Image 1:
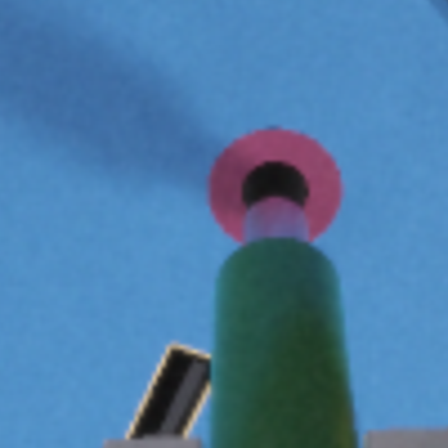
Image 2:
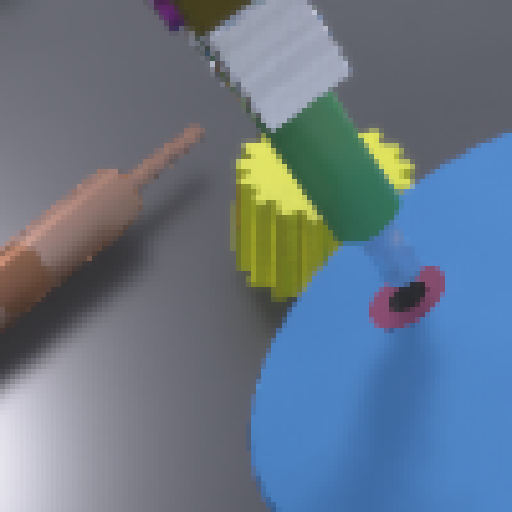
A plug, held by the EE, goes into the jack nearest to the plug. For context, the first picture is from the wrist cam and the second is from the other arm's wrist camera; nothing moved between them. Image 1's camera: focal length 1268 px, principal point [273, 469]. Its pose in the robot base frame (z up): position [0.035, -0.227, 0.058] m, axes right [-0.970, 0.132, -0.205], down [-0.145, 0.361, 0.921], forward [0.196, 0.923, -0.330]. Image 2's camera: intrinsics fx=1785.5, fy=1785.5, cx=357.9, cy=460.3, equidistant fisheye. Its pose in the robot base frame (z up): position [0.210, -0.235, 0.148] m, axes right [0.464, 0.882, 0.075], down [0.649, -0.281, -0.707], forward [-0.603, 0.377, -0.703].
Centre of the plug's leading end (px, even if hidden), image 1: [275, 222]
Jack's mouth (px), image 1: [274, 191]
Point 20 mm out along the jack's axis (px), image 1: [279, 322]
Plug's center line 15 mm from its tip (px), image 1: [278, 321]
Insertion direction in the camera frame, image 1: [-0.02, -0.64, 0.77]
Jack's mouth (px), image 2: [407, 296]
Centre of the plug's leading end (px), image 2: [407, 276]
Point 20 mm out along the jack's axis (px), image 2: [333, 187]
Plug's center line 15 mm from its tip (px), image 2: [351, 193]
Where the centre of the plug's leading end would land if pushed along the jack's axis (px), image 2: [416, 290]
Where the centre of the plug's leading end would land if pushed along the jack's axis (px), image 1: [274, 207]
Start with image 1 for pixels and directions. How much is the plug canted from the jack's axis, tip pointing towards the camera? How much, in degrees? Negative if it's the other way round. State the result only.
0
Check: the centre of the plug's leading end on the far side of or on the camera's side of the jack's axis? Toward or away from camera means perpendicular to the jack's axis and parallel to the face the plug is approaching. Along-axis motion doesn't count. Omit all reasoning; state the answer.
Far side
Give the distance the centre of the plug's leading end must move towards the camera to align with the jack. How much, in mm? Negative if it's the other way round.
1.4
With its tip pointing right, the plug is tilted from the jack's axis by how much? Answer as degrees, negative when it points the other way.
0
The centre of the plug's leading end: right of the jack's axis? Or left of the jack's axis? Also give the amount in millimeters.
0.1 mm left
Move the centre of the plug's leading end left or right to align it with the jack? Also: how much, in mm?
0.1 mm right
